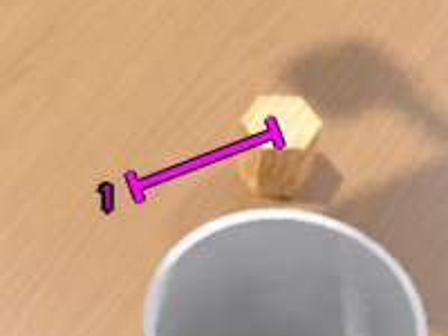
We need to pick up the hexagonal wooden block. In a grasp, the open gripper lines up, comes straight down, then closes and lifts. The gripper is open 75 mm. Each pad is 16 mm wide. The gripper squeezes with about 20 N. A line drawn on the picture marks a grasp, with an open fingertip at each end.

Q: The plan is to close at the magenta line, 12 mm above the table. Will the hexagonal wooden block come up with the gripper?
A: No.
